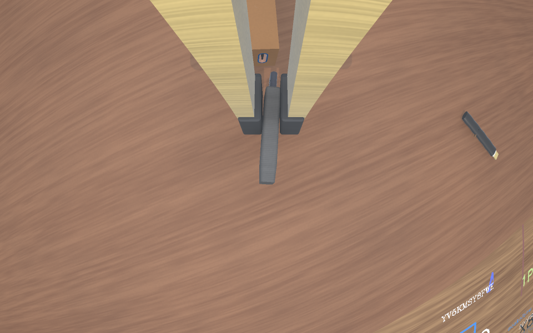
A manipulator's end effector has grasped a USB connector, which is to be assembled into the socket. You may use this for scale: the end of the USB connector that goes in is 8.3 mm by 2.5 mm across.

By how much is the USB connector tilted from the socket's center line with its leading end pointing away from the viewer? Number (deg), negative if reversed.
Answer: 8
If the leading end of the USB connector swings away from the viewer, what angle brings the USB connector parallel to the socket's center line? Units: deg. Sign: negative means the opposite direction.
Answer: -8
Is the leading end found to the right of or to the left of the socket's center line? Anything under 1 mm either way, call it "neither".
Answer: right
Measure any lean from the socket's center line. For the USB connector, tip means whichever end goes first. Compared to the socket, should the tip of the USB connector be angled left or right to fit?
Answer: Left.
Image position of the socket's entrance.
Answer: (262, 58)
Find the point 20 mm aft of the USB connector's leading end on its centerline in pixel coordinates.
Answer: (270, 125)
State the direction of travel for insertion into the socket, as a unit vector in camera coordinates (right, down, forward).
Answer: [-0.06, -1.00, 0.00]
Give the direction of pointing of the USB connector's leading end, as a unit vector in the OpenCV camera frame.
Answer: [0.06, -0.99, 0.14]
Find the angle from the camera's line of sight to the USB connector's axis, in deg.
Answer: 63°
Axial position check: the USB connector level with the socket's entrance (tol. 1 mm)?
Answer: no
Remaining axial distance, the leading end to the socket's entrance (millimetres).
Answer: 7.7 mm
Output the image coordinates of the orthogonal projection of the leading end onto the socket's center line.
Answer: (263, 76)
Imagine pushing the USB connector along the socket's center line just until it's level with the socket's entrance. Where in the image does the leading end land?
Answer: (271, 57)
